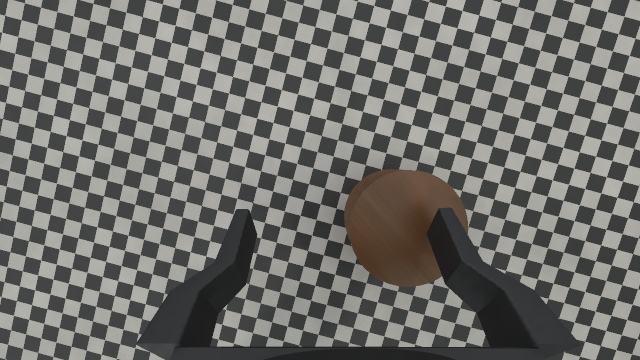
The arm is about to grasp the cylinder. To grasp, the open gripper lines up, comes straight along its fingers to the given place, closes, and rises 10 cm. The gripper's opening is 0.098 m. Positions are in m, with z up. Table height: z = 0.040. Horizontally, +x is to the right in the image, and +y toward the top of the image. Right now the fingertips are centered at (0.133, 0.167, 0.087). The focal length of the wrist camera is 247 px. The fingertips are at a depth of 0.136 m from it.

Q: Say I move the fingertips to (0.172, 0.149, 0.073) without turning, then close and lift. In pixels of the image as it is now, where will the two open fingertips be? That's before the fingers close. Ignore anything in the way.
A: (324, 247) and (486, 246)

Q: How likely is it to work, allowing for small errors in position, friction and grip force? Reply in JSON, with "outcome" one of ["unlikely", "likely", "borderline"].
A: {"outcome": "likely"}

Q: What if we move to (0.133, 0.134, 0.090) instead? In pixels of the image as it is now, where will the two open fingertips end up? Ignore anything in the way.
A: (253, 284) and (432, 283)

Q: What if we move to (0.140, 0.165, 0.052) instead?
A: (277, 215) and (419, 214)
